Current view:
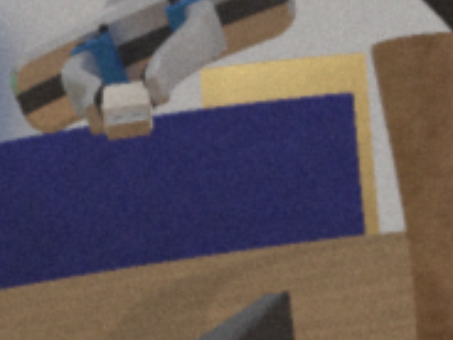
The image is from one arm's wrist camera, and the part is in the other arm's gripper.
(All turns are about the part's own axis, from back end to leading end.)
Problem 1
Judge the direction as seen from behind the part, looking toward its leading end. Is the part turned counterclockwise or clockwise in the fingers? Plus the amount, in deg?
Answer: Counterclockwise, 18°
